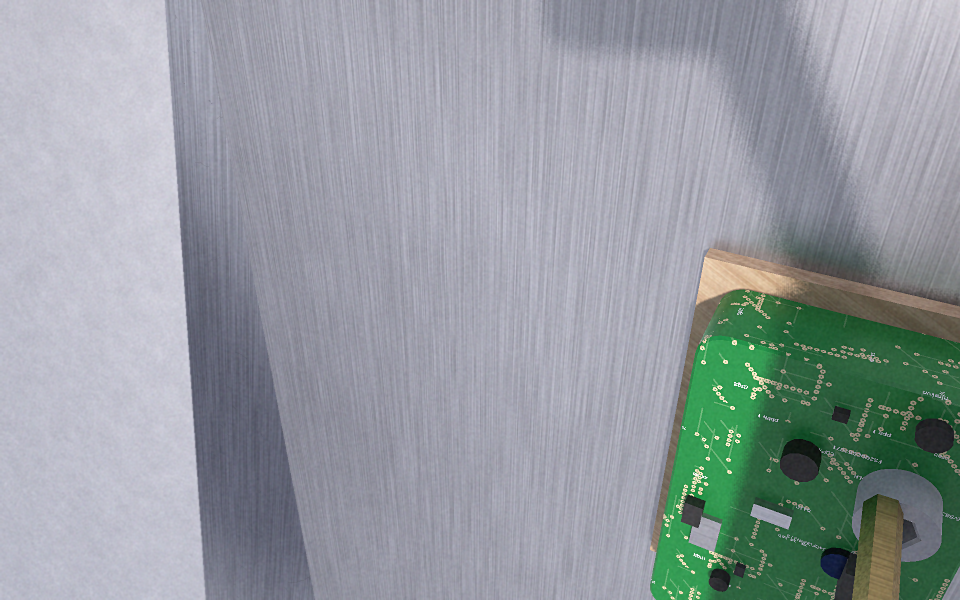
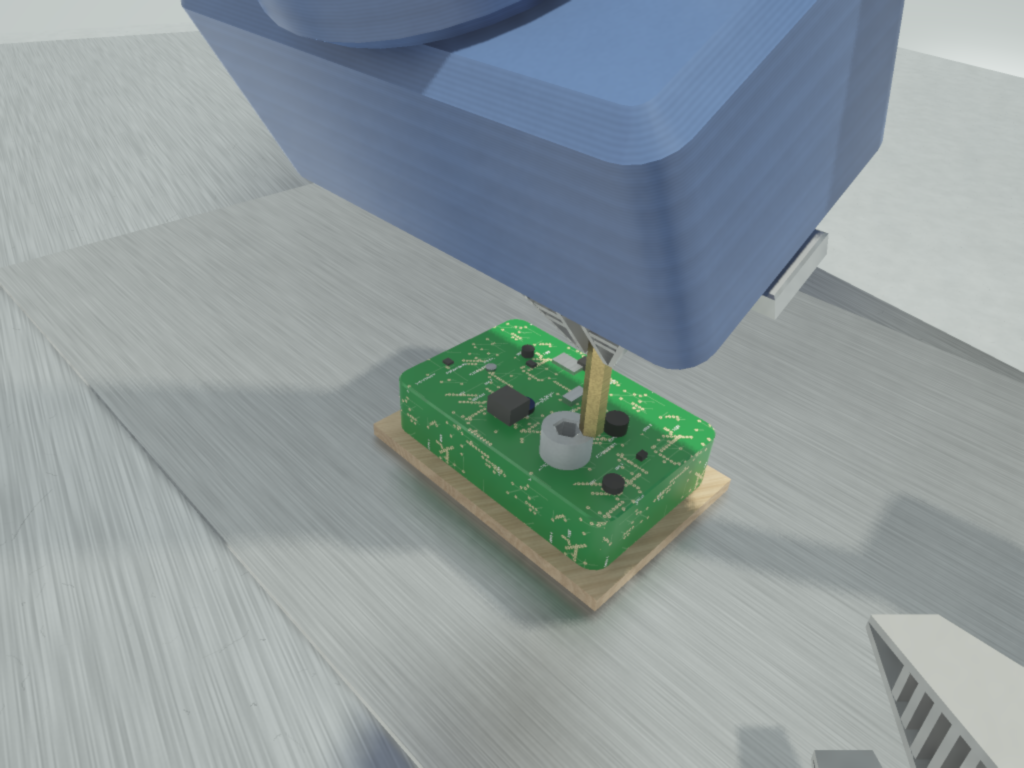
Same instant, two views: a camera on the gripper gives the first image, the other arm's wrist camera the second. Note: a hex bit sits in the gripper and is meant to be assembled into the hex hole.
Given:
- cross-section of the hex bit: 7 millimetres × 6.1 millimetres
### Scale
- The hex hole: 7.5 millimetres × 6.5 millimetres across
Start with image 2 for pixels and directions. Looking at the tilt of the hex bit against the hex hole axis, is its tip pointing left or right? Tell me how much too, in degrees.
Right, 1 degree
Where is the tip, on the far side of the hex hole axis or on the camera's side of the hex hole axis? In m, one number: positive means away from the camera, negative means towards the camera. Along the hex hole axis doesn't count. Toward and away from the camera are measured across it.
-0.0003
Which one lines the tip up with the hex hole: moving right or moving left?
Left
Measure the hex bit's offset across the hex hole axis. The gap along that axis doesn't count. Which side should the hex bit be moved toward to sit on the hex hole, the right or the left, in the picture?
left
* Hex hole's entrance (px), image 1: (895, 531)
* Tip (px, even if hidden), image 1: (883, 506)
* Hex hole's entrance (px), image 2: (568, 427)
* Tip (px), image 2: (590, 430)
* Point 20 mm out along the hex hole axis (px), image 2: (575, 371)
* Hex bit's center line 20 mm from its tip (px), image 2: (597, 375)
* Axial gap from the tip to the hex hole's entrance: 0.0002 m
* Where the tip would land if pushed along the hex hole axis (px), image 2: (590, 431)
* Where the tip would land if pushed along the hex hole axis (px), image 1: (883, 505)
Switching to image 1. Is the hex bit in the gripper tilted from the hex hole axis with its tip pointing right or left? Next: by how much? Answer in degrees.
Left, 1 degree
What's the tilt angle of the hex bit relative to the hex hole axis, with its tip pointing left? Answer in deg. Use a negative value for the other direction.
1
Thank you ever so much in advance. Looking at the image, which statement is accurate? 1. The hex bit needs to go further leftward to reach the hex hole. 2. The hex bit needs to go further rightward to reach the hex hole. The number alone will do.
2
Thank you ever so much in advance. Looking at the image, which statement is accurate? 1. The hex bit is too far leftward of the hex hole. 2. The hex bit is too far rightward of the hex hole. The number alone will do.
1
